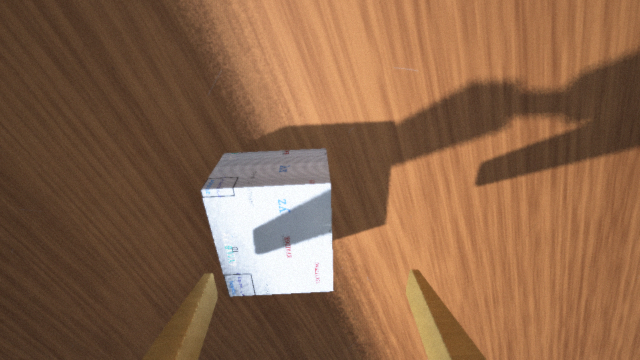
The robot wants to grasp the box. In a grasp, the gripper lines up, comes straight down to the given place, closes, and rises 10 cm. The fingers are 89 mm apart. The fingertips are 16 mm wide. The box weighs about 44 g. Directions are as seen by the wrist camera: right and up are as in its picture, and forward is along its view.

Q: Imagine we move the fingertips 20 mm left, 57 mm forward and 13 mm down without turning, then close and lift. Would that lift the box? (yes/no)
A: no

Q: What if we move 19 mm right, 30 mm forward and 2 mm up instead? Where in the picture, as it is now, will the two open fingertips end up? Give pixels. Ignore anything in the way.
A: (267, 261) and (424, 258)

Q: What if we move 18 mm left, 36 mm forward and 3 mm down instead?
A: (205, 267) and (358, 264)
